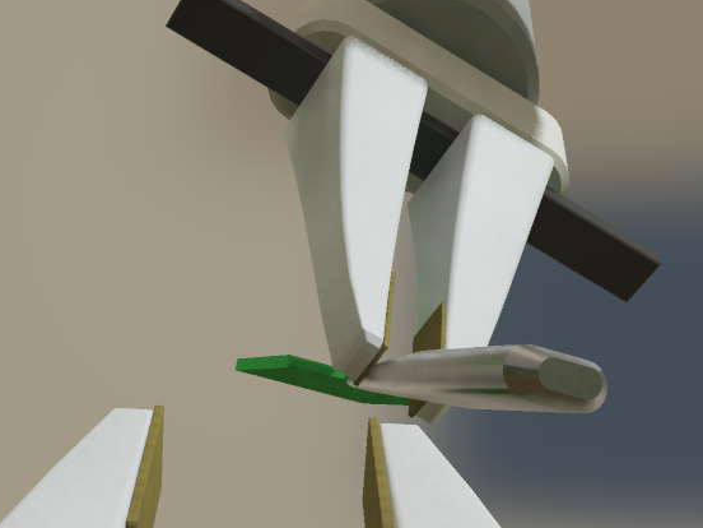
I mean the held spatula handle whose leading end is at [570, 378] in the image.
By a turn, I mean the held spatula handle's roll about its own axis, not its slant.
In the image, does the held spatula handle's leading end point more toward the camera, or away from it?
Toward
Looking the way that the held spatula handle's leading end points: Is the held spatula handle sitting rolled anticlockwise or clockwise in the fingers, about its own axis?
Clockwise
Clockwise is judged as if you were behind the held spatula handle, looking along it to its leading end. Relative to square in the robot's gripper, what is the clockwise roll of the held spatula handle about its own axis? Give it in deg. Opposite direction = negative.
15
